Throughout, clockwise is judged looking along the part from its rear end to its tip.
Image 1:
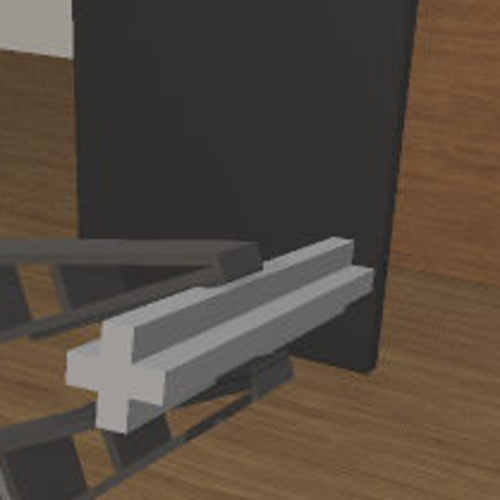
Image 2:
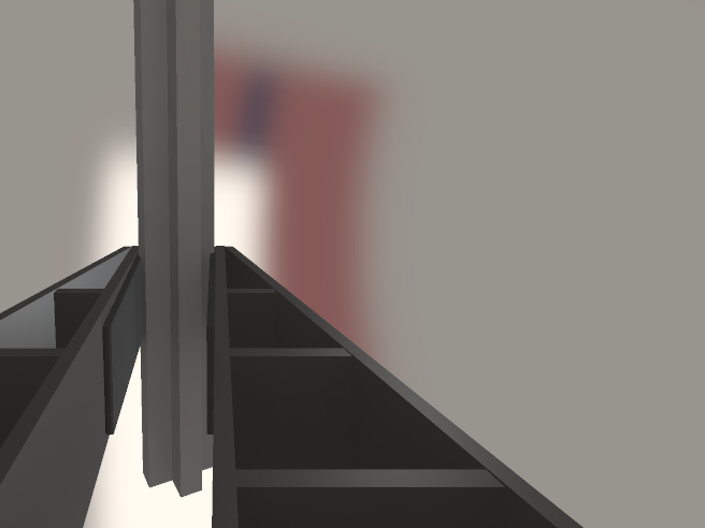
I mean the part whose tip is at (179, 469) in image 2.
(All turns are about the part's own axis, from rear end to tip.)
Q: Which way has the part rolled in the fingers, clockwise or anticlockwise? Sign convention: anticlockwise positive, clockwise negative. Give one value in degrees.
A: 24
